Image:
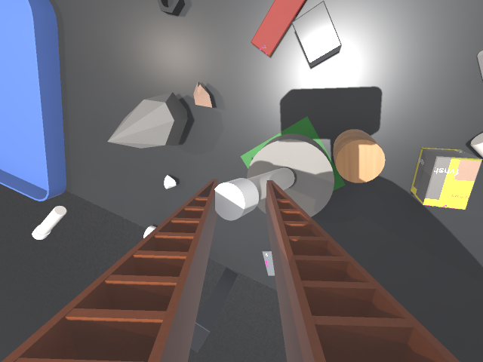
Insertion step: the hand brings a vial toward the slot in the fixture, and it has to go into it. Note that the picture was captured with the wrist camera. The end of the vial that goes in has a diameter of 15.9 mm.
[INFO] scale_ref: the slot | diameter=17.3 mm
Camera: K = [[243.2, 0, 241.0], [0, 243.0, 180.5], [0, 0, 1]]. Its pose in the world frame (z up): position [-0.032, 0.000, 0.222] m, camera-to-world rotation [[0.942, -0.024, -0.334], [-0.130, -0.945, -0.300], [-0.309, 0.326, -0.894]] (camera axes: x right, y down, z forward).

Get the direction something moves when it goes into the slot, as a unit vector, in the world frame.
[-0.08, -0.04, -1.00]

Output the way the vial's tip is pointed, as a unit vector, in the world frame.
[0.20, -0.17, -0.97]

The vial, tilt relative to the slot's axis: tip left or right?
right

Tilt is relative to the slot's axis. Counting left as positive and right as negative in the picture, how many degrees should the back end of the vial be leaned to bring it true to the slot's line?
-17°

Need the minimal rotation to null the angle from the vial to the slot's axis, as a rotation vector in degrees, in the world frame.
[8, 16, -1]

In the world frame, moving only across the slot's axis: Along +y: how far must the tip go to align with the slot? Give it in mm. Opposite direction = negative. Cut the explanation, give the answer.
-1.4

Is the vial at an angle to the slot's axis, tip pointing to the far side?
yes

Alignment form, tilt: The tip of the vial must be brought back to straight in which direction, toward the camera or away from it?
The tip must be brought back 2° toward the camera.
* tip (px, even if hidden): (284, 177)
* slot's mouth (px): (285, 178)
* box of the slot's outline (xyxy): [274, 167, 296, 188]
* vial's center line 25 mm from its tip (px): (271, 183)
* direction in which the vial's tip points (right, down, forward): [0.50, -0.16, 0.85]

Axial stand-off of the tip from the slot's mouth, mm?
Hard to tell from this far: probably 0 to 11 mm. A closer look would help.
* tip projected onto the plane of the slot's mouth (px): (285, 176)
